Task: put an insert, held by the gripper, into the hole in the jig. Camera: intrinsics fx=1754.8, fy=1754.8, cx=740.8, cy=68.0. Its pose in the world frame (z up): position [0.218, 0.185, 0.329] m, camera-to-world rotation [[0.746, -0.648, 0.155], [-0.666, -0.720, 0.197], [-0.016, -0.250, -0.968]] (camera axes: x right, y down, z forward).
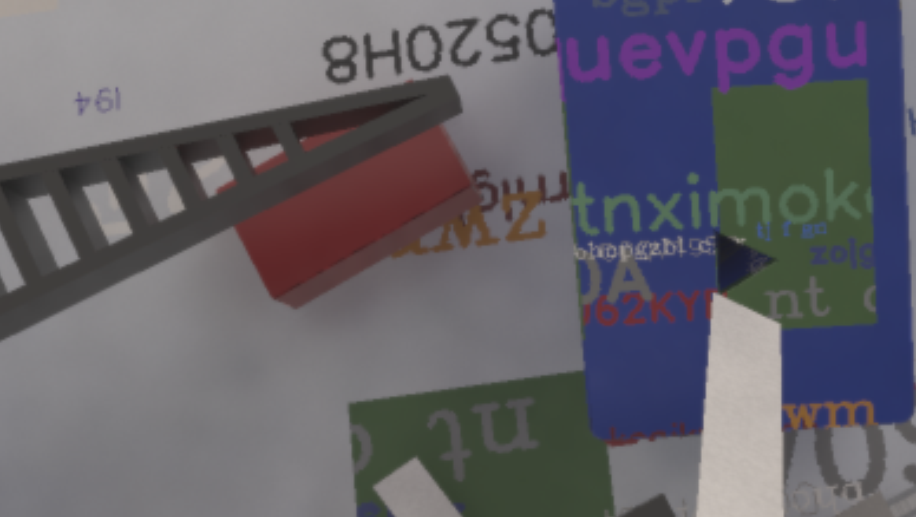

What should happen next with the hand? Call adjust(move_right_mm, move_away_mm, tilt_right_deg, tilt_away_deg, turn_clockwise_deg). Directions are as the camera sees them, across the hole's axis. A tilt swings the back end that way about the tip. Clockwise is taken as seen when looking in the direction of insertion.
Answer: adjust(0.3, 10.0, 2, -2, 0)

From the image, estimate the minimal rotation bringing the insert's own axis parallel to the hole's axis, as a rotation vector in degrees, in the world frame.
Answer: [-1, 3, 1]

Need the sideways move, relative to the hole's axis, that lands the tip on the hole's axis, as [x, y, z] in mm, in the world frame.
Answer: [-5.5, -6.8, -4.8]

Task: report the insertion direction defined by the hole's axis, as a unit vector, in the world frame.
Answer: [0.30, 0.38, -0.88]

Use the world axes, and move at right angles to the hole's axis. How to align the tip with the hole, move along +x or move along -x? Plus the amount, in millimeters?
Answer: -x, 5.5 mm

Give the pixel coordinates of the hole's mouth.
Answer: (736, 263)

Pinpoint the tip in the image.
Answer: (736, 325)

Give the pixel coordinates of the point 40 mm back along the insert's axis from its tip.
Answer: (730, 485)

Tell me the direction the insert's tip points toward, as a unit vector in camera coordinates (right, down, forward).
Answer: [0.01, -0.29, 0.96]

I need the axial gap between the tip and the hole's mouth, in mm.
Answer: 48.9 mm

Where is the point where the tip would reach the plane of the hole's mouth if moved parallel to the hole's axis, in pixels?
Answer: (733, 202)

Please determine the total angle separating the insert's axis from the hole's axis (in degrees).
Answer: 3 degrees
